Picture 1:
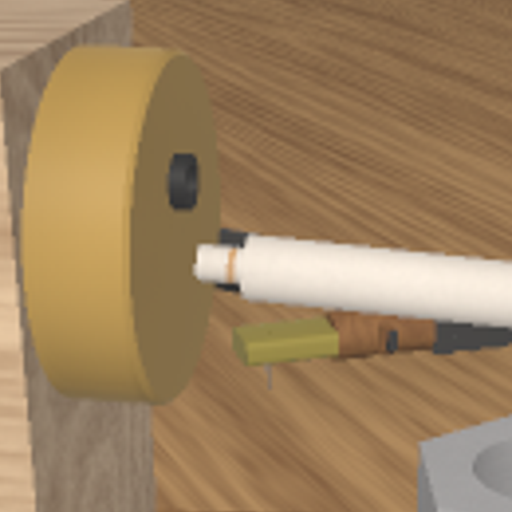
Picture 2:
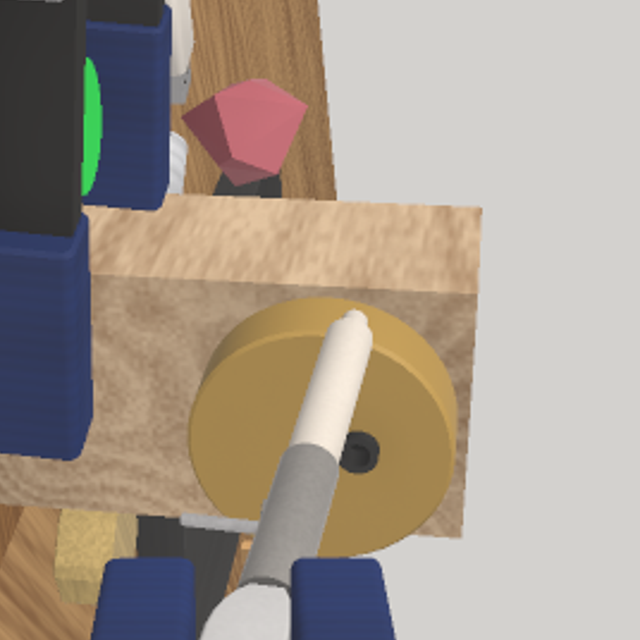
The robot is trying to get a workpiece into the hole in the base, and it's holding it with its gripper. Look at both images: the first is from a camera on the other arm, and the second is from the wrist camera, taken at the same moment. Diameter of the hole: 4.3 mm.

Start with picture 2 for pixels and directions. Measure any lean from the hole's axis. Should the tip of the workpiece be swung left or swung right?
It should be swung left.

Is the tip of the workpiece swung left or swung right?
It's swung right.

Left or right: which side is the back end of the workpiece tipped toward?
Left

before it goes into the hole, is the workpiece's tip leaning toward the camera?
yes

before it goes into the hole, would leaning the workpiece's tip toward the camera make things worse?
yes

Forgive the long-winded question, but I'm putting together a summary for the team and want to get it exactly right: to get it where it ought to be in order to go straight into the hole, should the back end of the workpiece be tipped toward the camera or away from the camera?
Toward

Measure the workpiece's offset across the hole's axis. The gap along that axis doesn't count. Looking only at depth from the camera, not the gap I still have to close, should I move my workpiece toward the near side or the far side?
Toward the far side.
